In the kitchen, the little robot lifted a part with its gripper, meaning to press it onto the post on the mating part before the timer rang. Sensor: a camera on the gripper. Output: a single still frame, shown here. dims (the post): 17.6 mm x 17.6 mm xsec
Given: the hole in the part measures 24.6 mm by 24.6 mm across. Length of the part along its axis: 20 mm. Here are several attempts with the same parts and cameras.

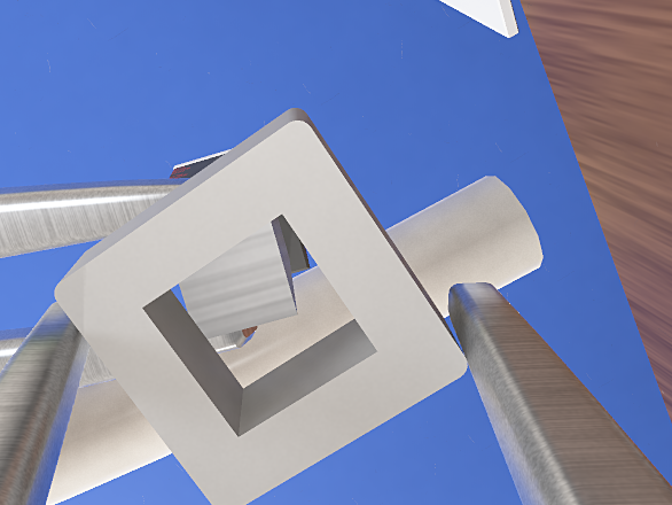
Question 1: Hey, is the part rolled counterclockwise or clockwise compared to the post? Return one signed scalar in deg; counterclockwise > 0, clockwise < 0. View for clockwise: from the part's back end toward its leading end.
+19
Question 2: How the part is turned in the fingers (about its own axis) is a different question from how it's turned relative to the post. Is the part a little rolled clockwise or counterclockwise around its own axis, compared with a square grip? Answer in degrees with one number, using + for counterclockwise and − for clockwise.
+32
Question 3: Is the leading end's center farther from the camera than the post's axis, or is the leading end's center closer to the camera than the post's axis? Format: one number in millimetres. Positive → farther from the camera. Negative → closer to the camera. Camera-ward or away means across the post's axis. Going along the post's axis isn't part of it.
+1.6
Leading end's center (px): [262, 292]
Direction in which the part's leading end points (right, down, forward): [0.08, -0.28, 0.96]

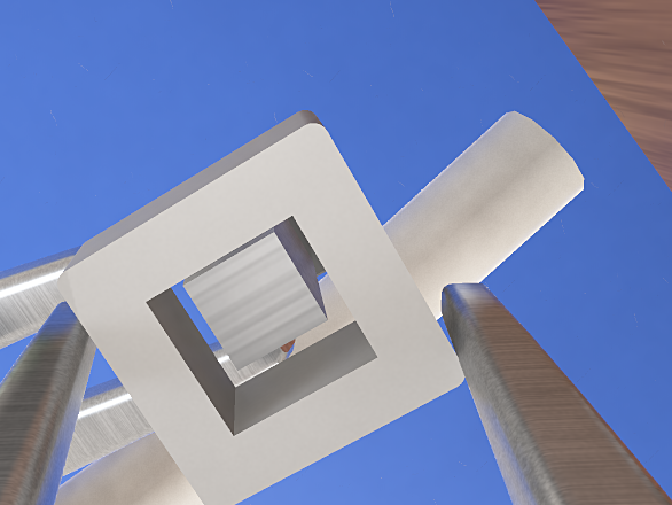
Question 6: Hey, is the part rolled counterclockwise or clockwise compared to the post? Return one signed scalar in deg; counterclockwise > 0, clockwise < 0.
0
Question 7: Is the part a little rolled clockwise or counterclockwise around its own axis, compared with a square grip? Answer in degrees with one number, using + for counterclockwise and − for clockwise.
+28
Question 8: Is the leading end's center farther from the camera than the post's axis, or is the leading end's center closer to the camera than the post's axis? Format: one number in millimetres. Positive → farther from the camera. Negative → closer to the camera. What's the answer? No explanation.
-2.0
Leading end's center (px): [260, 292]
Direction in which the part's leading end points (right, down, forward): [0.05, -0.28, 0.96]

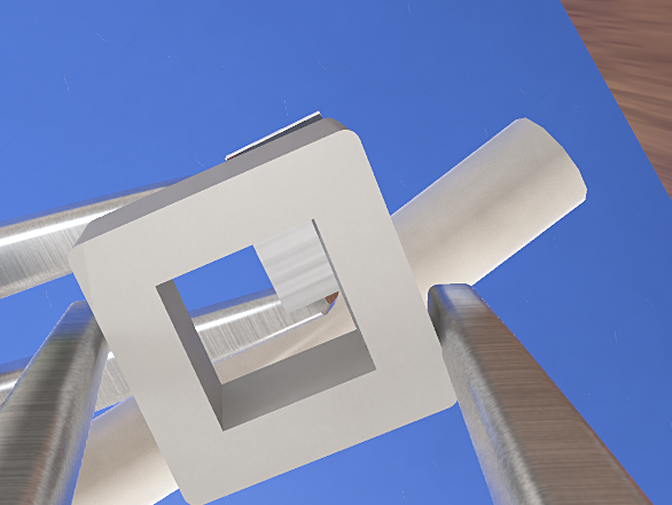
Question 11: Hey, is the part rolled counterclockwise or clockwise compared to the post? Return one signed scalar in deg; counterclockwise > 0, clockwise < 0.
-3
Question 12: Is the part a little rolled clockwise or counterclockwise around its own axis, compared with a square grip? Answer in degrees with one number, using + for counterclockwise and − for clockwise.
+20
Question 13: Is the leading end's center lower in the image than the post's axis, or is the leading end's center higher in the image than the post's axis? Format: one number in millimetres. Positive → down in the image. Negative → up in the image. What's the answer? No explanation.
+4.7
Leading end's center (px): [260, 292]
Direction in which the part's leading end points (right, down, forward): [0.01, -0.27, 0.96]

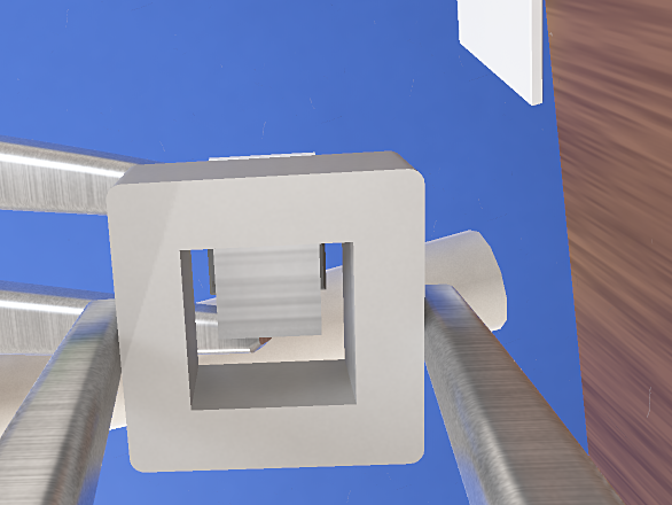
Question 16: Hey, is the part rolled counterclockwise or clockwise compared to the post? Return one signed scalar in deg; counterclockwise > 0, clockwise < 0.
0
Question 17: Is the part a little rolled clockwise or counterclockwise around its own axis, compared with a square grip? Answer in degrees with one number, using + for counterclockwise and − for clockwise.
0
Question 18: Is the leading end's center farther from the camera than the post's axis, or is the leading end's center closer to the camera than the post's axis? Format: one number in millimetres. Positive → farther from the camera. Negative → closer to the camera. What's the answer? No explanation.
0.0
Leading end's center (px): [268, 292]
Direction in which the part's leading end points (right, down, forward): [0.05, -0.27, 0.96]

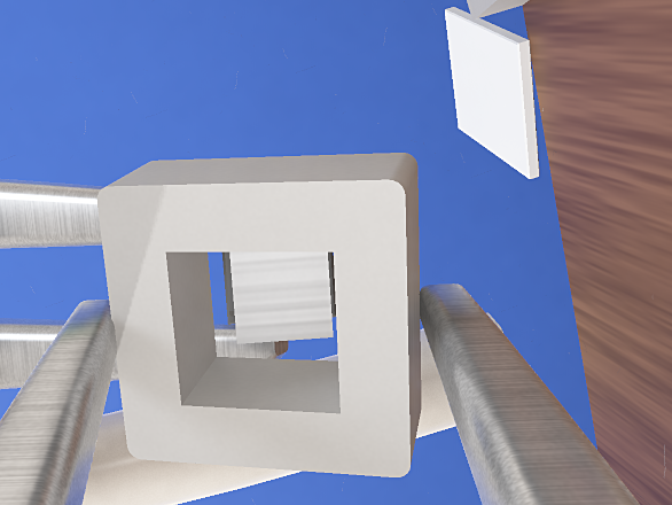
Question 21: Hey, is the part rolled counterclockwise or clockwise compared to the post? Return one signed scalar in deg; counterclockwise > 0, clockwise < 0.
-2
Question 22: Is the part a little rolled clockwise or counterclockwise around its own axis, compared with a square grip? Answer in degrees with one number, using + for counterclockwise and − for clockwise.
+1
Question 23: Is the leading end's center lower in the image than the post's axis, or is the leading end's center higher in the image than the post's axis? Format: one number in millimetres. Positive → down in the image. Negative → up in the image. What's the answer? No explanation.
-2.9
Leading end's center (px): [282, 290]
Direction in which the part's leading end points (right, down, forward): [0.29, -0.32, 0.90]

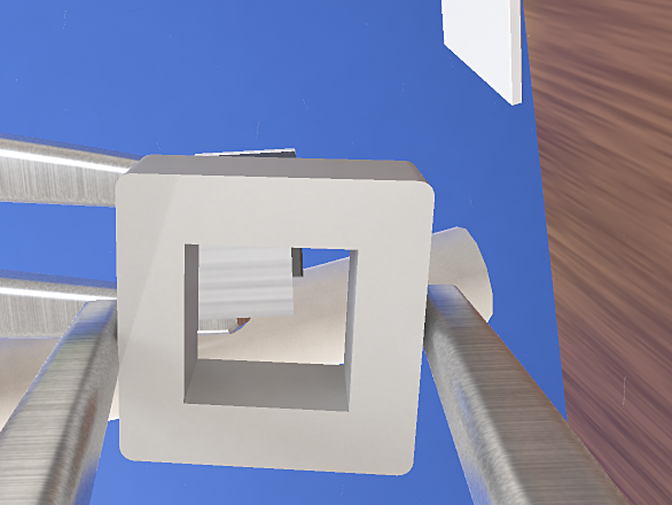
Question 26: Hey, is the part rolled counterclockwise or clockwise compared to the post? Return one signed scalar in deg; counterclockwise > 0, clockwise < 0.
-4
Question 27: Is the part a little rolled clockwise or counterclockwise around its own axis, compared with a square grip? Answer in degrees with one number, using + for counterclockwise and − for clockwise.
-4
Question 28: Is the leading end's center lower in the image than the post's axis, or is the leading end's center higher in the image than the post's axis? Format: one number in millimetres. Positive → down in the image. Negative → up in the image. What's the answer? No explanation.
-0.8
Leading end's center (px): [272, 291]
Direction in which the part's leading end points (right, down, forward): [0.10, -0.28, 0.95]

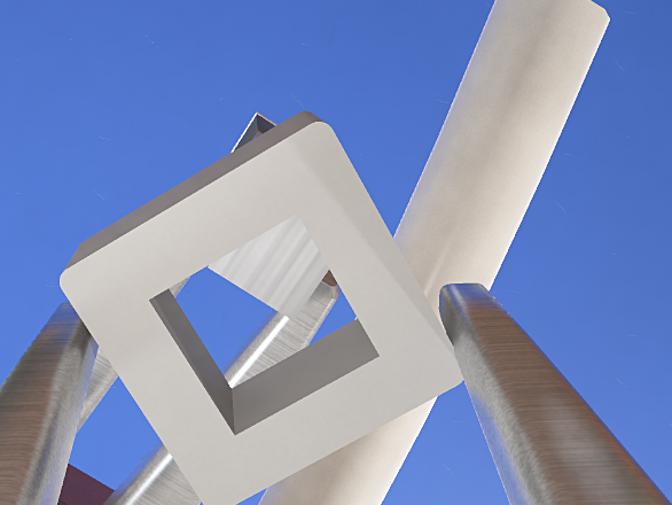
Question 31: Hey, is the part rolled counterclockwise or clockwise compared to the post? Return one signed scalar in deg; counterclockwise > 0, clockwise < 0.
-27
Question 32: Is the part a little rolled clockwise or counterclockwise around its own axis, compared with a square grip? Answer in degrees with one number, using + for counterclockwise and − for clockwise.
+27
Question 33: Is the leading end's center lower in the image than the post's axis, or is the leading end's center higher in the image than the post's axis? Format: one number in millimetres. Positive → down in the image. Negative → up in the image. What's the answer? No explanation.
+5.4
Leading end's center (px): [258, 292]
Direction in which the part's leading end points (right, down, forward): [0.01, -0.26, 0.96]

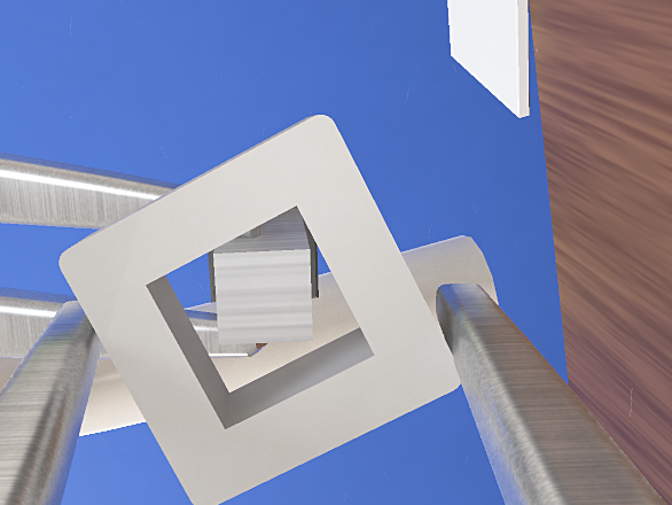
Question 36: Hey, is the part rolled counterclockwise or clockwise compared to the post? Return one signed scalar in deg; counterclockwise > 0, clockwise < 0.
+25
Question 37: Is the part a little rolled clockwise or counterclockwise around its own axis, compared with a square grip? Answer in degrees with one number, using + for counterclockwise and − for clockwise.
+25
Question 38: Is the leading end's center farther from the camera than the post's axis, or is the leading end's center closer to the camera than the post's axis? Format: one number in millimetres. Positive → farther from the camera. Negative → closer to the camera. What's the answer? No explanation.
-5.3
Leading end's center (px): [260, 296]
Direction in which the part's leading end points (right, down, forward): [0.06, -0.18, 0.98]
